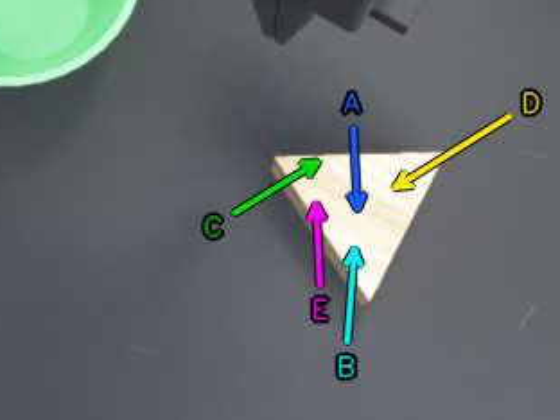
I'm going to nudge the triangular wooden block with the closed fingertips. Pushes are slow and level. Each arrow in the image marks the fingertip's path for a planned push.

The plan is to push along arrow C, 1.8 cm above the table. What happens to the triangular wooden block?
It slides, and turns clockwise by about 30° (seen from above).
